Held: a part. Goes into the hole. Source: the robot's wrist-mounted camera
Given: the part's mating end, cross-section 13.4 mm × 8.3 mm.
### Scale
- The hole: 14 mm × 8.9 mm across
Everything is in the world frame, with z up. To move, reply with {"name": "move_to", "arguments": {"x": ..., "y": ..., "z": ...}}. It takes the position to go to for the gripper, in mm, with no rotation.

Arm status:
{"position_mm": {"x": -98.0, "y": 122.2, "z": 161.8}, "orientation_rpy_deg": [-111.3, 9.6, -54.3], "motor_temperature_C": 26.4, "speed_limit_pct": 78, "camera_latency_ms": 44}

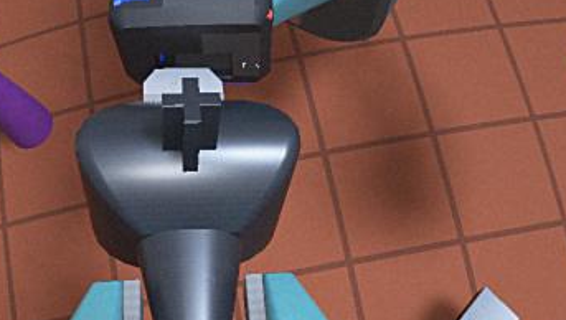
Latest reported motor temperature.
26.4 C

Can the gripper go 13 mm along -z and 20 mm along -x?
{"name": "move_to", "arguments": {"x": -118.0, "y": 122.2, "z": 148.8}}
